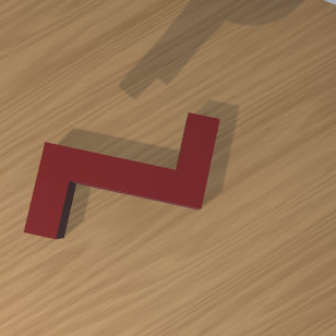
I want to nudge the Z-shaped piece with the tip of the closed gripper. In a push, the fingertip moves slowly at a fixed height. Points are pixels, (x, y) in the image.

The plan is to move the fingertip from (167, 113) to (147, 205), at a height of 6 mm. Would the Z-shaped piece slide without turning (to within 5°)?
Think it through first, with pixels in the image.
In the image, it goes mostly down.
The center of mass is at (124, 177).
The push's line passes right of the center of mass.
Pushing down, right of the center of mass, turns it clockwise.
Answer: No
